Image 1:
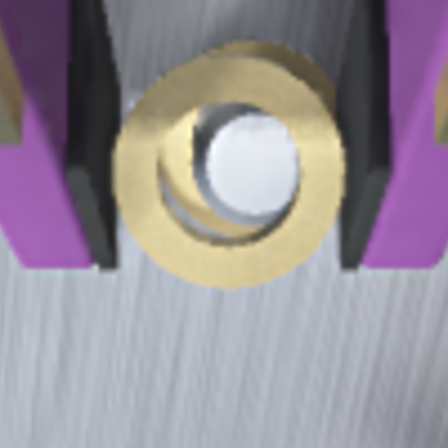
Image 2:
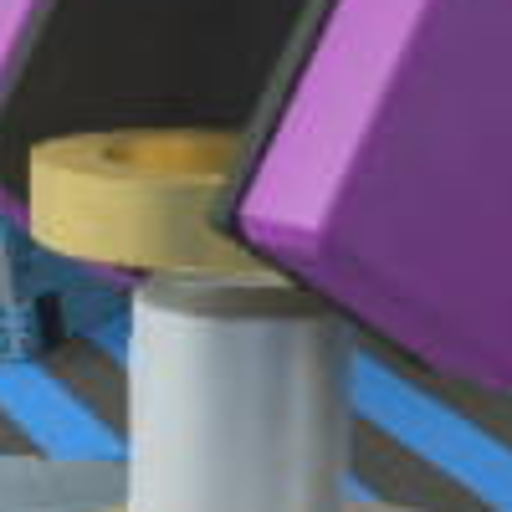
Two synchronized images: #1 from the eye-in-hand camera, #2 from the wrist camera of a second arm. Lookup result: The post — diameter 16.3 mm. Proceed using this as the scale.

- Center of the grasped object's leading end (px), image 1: (228, 167)
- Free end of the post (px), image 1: (256, 164)
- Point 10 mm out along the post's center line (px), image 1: (258, 177)
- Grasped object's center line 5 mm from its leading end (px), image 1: (228, 174)
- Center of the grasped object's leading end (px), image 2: (215, 237)
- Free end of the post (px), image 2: (244, 271)
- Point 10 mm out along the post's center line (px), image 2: (248, 132)
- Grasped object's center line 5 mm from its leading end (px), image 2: (216, 169)
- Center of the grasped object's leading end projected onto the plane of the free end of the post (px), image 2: (215, 263)
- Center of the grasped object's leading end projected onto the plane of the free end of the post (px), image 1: (228, 165)
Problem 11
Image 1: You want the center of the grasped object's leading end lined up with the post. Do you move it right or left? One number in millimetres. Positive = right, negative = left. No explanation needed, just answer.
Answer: +3.4
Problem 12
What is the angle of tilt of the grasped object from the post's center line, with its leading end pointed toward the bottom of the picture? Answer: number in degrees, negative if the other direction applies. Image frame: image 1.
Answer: -1
